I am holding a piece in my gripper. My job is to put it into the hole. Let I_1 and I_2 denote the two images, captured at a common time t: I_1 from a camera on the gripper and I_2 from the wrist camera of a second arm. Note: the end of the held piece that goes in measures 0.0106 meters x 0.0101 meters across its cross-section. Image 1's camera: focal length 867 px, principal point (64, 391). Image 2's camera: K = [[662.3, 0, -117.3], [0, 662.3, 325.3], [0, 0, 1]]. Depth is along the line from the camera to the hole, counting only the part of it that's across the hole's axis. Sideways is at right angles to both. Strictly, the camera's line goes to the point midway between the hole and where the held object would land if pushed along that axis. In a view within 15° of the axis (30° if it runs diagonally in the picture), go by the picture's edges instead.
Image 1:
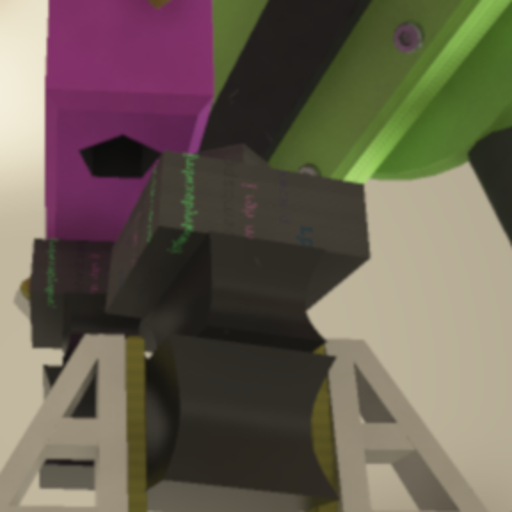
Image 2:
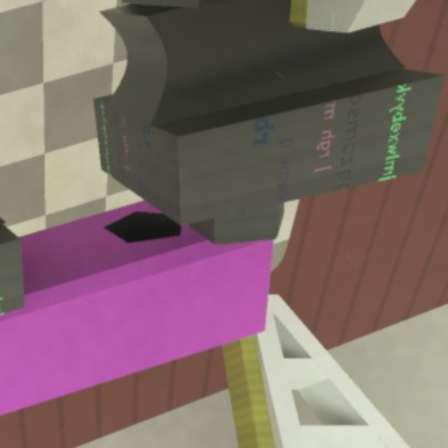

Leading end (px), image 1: (227, 166)
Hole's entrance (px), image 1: (119, 159)
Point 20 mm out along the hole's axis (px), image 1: (117, 300)
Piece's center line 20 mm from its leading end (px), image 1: (224, 314)
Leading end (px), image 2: (237, 228)
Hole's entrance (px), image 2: (145, 226)
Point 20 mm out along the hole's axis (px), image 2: (143, 79)
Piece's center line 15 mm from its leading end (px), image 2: (241, 103)
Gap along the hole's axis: 3 mm
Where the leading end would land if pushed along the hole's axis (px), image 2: (236, 251)
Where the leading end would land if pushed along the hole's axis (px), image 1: (227, 145)
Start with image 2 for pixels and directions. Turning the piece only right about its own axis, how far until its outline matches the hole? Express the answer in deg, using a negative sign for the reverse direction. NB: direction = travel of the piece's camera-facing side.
9
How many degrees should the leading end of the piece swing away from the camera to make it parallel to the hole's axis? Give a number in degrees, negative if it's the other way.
2
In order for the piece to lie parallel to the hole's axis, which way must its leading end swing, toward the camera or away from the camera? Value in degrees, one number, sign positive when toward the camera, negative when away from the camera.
-2
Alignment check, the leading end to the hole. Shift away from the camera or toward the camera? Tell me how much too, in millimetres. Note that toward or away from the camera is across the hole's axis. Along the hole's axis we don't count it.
9 mm away
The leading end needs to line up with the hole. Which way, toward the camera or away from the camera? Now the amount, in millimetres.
9 mm away
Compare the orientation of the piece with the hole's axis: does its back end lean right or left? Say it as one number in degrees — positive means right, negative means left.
-1
